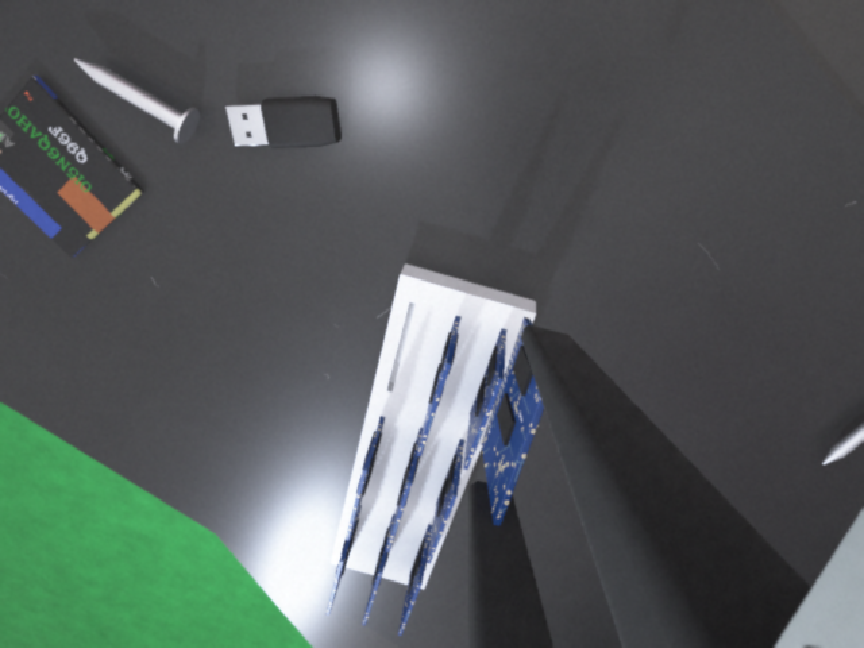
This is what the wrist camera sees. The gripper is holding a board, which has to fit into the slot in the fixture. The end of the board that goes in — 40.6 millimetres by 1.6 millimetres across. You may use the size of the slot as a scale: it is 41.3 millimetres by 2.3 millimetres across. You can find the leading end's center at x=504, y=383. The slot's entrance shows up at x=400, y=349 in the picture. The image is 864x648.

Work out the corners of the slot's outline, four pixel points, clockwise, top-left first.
x=409, y=301, x=415, y=303, x=392, y=392, x=386, y=390
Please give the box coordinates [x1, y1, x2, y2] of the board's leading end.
[481, 317, 529, 443]
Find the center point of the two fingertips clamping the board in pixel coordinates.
x=515, y=417
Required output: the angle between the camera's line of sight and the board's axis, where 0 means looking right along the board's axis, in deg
27 degrees
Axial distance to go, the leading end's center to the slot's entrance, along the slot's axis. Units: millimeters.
40 mm
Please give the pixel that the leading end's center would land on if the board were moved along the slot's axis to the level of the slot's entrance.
x=507, y=312
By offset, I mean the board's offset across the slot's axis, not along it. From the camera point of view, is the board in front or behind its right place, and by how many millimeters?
In front, 24 mm
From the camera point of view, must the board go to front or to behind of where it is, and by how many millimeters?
To behind, 24 mm
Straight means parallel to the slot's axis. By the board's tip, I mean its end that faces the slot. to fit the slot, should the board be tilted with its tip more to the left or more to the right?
right
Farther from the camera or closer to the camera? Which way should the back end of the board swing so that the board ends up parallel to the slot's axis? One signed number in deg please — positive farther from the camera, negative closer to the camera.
12
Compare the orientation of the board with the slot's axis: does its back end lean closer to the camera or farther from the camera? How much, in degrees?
closer, 12 degrees
